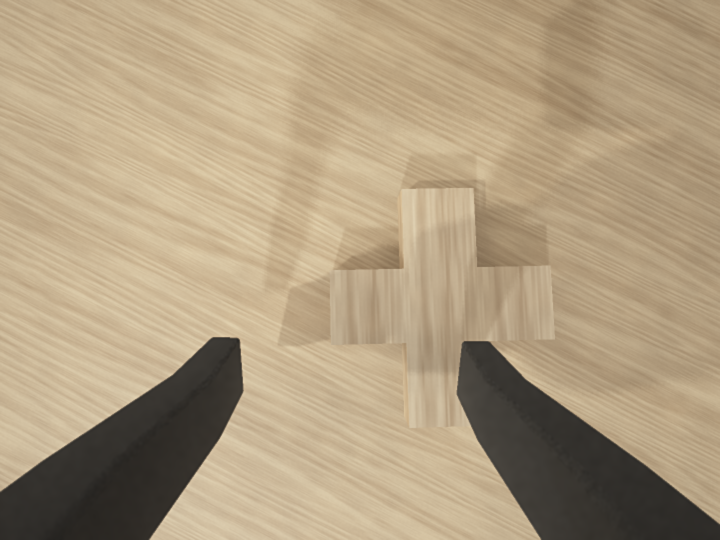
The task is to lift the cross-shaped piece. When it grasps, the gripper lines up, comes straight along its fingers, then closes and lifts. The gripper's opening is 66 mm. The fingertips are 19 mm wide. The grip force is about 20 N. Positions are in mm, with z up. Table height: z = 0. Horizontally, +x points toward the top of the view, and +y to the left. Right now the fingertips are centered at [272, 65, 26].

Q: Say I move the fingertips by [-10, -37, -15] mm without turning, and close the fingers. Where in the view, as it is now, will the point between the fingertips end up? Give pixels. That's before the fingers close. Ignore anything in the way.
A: [458, 387]

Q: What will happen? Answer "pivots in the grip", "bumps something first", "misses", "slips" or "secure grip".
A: secure grip

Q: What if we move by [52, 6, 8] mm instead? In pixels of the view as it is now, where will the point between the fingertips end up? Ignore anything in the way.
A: [330, 193]

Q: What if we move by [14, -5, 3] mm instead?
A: [369, 321]
